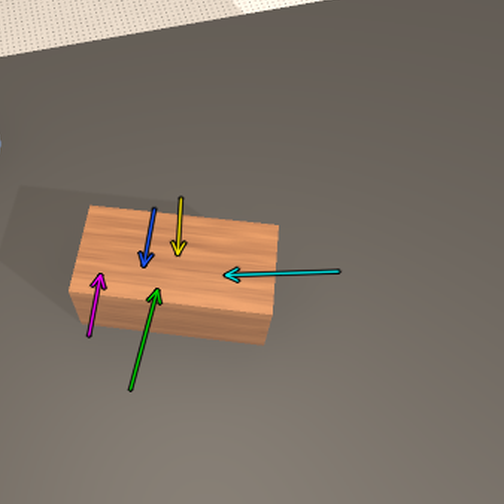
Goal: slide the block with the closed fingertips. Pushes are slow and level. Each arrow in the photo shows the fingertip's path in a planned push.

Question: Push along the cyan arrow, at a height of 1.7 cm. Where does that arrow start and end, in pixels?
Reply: From (338, 271) to (225, 275)

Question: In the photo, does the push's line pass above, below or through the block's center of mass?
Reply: Through it

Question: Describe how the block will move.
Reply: It slides along with almost no turn.
